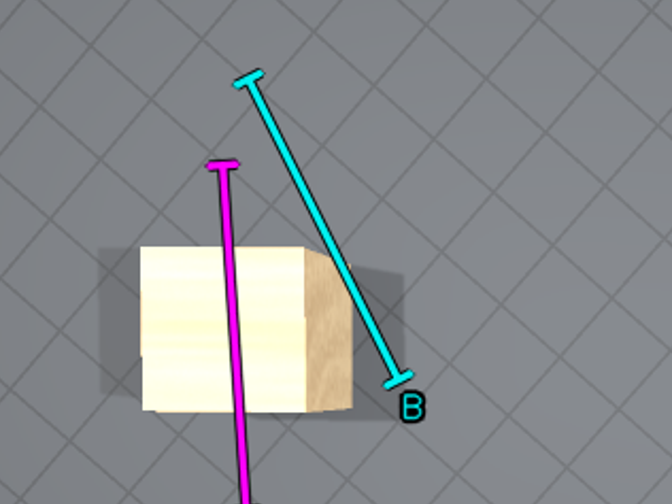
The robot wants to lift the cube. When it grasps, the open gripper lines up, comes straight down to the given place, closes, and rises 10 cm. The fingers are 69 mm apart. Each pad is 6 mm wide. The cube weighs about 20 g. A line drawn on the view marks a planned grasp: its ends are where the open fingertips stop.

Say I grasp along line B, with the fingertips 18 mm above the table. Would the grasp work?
No.
